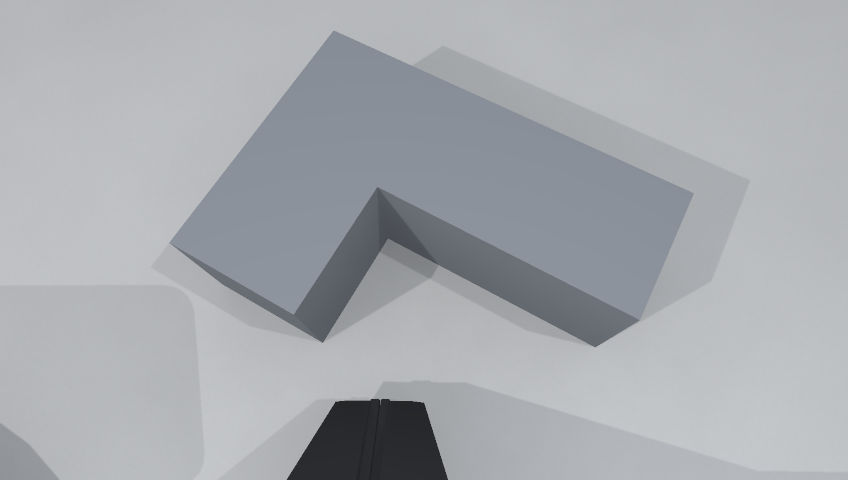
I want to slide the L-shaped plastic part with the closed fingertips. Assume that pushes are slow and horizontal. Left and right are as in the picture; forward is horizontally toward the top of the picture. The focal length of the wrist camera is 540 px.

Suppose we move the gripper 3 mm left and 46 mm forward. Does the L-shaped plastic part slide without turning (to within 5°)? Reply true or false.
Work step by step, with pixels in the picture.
The push goes from (381, 413) to (375, 202).
In the picture, it goes mostly up.
The center of mass is at (421, 202). Projected to the push's height, it's at (422, 217).
The push's line passes left of the center of mass.
Pushing up, left of the center of mass, turns it clockwise.
Answer: false
